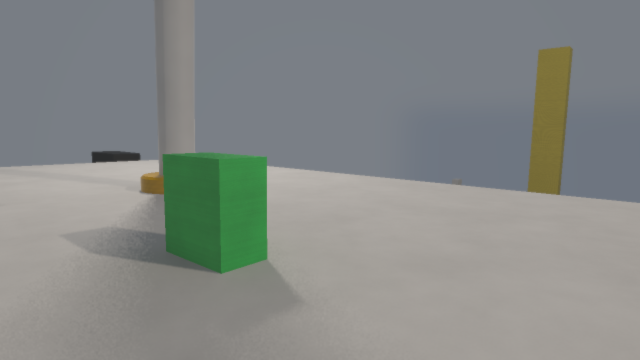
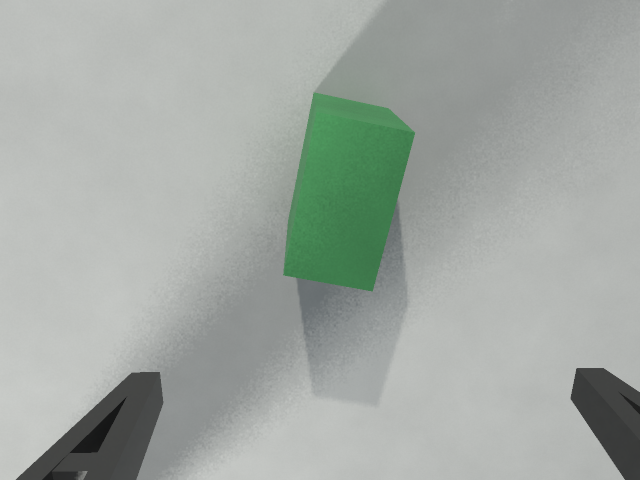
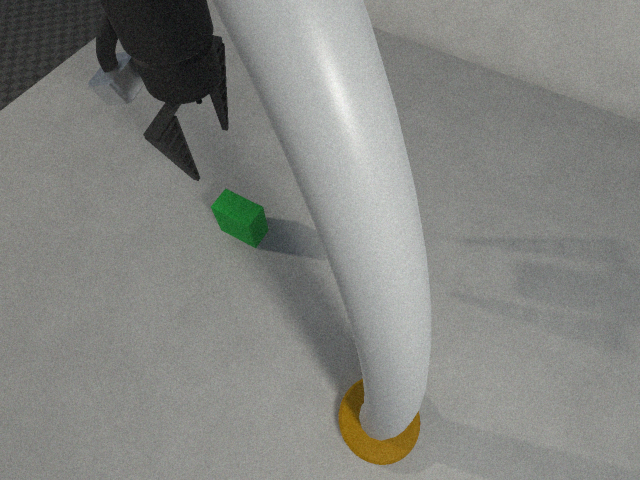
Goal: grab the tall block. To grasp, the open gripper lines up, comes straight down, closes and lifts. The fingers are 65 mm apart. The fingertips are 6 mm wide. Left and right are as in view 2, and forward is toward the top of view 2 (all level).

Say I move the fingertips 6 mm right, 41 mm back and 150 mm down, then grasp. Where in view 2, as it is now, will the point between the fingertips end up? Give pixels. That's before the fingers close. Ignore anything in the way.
[342, 259]

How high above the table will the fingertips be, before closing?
22 mm

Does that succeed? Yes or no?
No
